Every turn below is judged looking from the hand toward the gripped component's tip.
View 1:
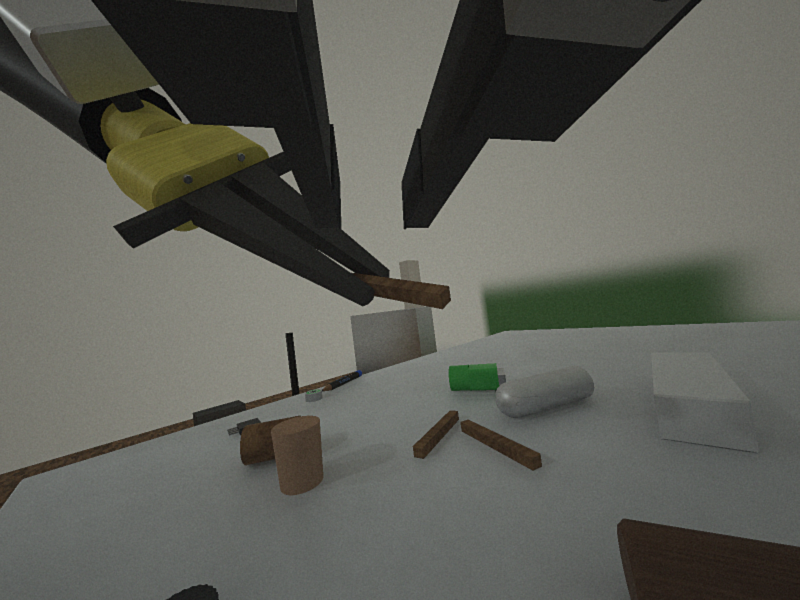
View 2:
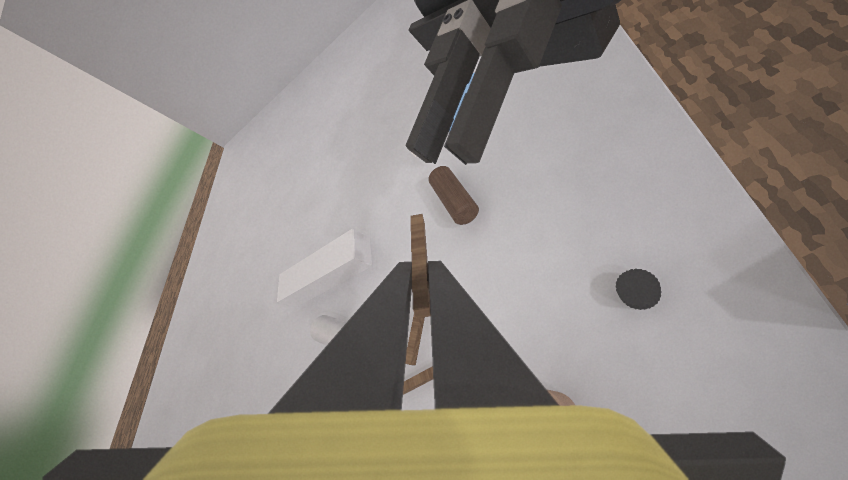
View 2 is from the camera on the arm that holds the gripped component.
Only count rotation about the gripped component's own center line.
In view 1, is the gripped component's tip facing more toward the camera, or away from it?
Toward

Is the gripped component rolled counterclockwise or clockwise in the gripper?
Counterclockwise

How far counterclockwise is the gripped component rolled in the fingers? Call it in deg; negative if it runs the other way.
9
